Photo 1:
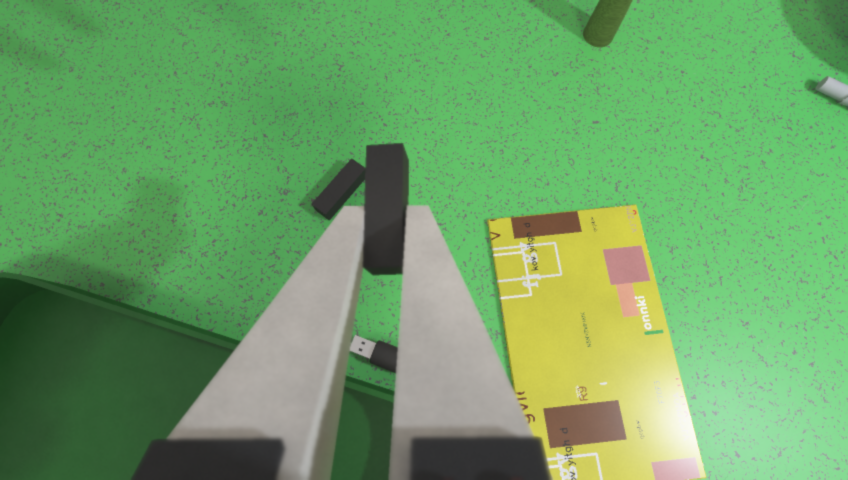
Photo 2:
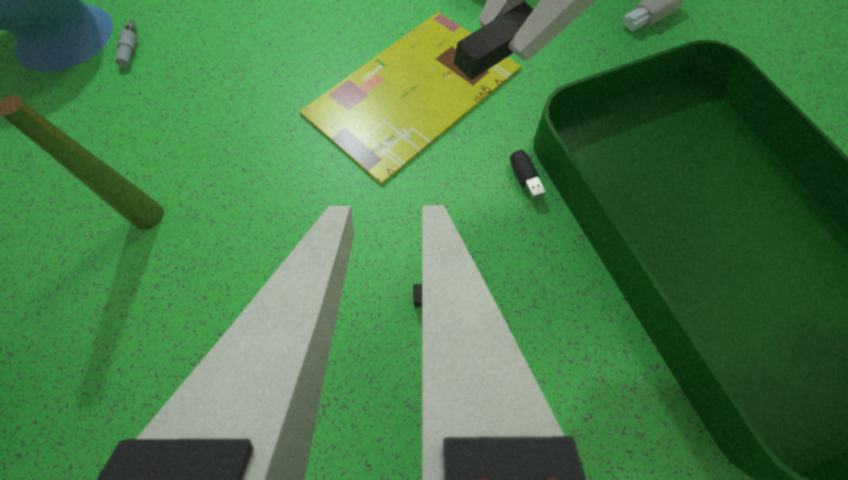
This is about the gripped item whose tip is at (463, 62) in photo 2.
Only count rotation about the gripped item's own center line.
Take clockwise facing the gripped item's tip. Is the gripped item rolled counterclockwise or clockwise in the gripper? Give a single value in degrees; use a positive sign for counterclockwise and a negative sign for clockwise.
-6.8

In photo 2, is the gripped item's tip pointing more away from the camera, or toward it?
Toward

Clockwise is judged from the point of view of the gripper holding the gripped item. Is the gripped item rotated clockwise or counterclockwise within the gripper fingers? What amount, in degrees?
Counterclockwise, 6.8°

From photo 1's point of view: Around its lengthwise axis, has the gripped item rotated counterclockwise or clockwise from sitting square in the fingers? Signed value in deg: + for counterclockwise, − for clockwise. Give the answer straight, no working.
6.8
